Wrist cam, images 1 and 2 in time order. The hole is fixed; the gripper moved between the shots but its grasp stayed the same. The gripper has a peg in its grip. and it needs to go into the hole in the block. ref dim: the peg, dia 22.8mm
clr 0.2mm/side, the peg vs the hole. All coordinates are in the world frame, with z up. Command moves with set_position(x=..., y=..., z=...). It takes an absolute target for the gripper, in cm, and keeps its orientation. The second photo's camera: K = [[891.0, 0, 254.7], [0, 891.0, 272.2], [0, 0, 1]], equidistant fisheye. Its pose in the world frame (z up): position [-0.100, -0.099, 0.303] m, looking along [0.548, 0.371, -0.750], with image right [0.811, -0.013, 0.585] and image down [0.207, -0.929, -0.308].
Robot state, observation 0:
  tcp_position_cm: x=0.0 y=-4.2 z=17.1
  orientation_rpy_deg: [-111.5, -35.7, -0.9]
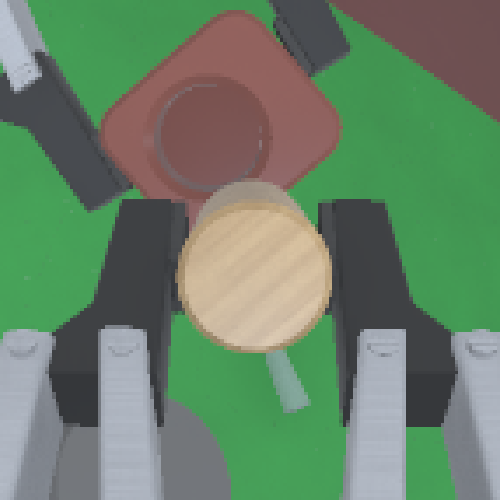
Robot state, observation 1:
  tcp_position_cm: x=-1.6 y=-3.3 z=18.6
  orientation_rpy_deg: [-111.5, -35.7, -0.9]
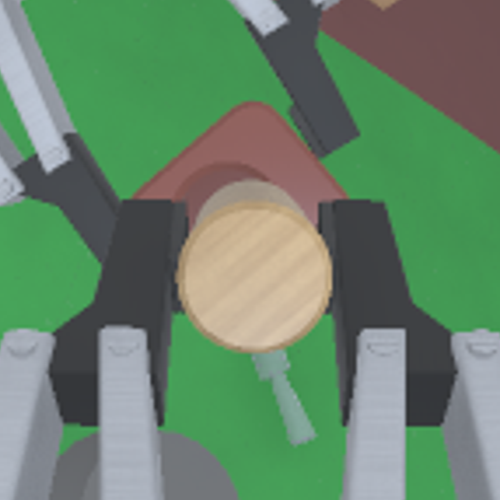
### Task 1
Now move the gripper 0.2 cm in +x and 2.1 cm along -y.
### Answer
set_position(x=-1.4, y=-5.4, z=18.6)
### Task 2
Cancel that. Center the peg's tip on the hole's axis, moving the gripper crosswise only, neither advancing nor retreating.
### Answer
set_position(x=-2.0, y=-3.3, z=18.3)
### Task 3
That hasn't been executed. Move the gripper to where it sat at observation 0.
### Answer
set_position(x=0.0, y=-4.2, z=17.1)
